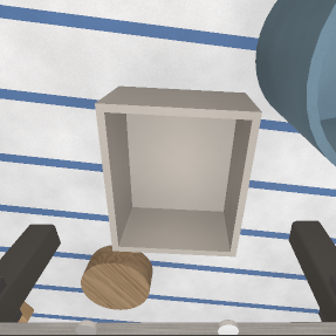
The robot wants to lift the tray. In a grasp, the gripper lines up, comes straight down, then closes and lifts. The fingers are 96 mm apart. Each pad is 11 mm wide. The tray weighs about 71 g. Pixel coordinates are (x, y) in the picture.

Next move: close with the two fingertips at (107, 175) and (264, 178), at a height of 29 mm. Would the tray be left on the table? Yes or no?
No
